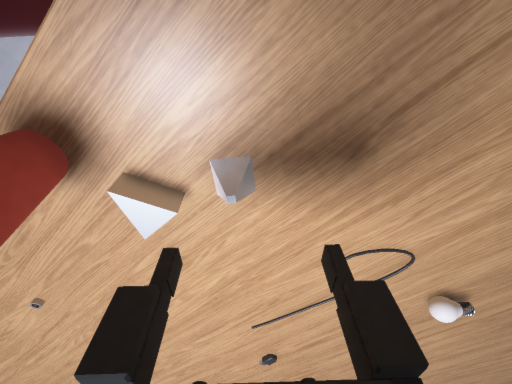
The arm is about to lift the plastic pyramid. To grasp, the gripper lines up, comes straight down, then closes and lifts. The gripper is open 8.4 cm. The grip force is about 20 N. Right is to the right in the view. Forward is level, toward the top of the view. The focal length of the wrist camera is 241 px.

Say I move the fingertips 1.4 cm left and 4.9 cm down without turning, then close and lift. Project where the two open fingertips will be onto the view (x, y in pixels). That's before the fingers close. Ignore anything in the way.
[177, 205] and [288, 203]

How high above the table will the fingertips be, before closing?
3.8 cm

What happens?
The fingers miss it, and close on air.

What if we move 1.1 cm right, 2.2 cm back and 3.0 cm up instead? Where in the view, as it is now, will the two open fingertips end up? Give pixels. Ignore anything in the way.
[196, 326] and [351, 321]

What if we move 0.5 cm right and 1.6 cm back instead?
[193, 273] and [326, 270]
